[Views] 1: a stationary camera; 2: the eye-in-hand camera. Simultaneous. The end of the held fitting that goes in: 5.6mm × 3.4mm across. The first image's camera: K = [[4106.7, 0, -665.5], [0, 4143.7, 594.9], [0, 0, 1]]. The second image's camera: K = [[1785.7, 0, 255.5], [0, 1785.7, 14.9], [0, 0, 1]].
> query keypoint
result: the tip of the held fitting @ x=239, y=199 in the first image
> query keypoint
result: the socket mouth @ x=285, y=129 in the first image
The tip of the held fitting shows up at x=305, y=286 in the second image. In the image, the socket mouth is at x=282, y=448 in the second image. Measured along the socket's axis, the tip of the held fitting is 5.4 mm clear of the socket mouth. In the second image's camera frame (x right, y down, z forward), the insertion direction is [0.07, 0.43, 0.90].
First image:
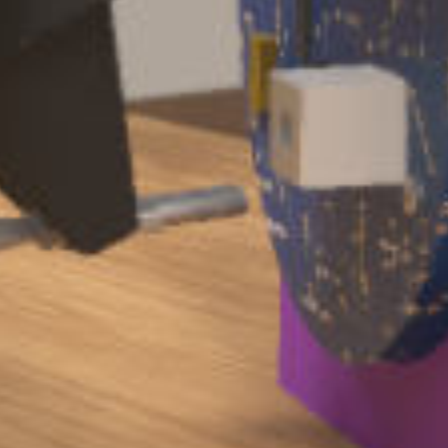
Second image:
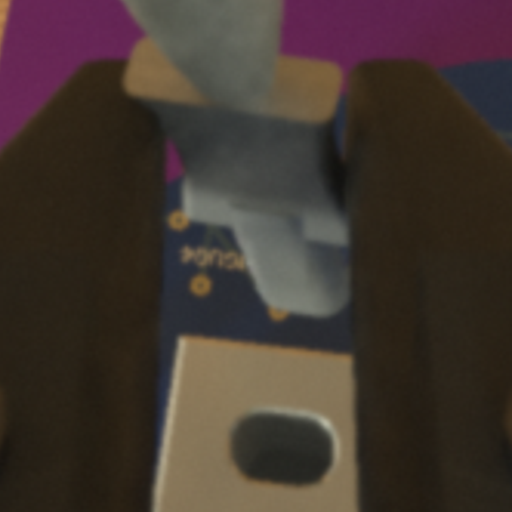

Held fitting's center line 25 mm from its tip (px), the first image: x=44, y=227
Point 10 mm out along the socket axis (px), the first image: x=204, y=133
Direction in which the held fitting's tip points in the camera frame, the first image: [0.98, -0.15, 0.12]
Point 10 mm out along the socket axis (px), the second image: x=272, y=409
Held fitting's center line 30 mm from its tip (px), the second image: x=219, y=42
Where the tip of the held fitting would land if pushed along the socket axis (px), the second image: x=309, y=312
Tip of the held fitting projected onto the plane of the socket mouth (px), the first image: x=282, y=196
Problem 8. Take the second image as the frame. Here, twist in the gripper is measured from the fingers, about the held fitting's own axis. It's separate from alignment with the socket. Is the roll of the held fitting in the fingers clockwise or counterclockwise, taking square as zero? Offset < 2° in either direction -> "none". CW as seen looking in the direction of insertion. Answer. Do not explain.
Clockwise
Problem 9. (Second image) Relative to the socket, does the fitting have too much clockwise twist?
Yes.
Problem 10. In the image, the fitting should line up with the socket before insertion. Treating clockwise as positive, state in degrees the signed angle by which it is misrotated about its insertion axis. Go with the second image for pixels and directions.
+5°
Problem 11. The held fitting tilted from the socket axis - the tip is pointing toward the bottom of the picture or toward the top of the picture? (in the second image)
Down
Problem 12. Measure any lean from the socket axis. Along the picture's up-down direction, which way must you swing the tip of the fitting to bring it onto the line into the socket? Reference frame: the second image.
Upward
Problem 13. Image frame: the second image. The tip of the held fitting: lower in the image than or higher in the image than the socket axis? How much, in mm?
Higher, 8.2 mm
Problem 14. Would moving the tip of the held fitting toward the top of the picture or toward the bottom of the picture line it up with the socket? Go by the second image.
Down
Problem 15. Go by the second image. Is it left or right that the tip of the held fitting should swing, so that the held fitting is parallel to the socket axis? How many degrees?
Left, 5°
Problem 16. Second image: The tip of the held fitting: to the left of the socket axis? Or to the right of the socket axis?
Right
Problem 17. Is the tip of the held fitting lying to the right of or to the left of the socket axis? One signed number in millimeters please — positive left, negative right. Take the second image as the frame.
-1.7
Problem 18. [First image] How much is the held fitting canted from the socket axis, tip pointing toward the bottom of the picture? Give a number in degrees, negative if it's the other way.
-5
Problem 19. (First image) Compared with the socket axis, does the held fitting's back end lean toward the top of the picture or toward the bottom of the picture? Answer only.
Down
